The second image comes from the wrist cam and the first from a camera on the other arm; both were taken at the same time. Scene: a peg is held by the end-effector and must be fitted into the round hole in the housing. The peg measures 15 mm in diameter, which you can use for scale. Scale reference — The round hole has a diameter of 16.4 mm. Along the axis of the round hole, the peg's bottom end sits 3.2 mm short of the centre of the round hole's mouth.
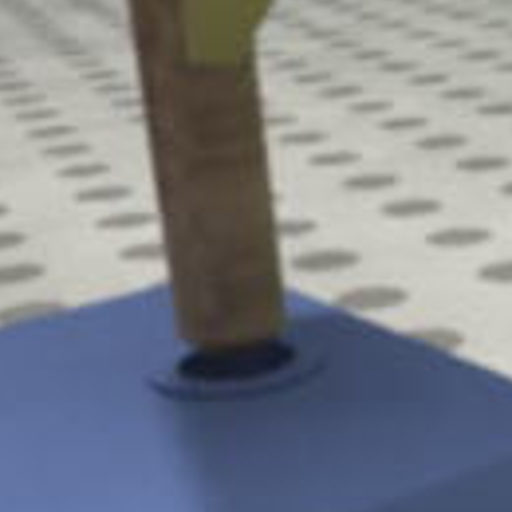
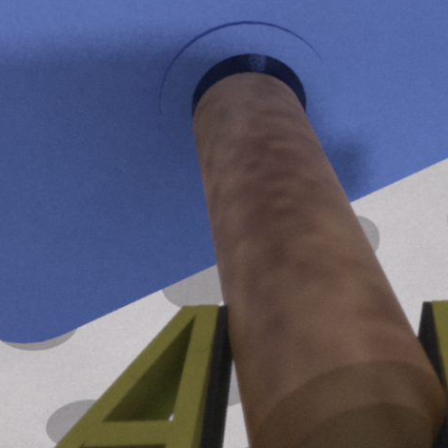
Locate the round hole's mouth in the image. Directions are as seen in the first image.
(236, 359)
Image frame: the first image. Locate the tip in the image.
(234, 339)
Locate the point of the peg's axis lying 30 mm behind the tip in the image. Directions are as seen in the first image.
(204, 120)
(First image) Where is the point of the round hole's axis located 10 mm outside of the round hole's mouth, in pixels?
(227, 289)
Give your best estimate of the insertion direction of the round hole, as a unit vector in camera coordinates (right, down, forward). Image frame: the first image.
[0.06, 0.93, 0.37]
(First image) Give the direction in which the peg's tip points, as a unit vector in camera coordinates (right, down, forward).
[0.06, 0.93, 0.37]
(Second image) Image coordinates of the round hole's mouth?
(250, 107)
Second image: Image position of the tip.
(247, 117)
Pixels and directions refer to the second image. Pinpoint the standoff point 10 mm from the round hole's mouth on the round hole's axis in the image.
(262, 139)
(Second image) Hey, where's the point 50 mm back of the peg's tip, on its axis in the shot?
(335, 383)
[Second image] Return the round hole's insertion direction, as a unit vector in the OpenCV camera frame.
[-0.32, -0.51, 0.80]
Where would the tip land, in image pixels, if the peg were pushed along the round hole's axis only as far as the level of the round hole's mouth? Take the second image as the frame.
(244, 108)
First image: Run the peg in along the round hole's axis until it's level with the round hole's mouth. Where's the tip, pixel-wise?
(237, 361)
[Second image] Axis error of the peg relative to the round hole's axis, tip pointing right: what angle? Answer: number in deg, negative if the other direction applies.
1
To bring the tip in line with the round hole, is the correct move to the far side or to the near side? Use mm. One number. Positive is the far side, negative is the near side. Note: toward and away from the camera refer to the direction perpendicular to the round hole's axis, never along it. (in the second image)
0
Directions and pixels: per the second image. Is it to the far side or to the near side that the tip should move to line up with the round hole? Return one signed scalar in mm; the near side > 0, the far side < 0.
0
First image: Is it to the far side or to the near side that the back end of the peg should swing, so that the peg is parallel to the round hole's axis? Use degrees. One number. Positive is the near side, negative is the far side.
-1
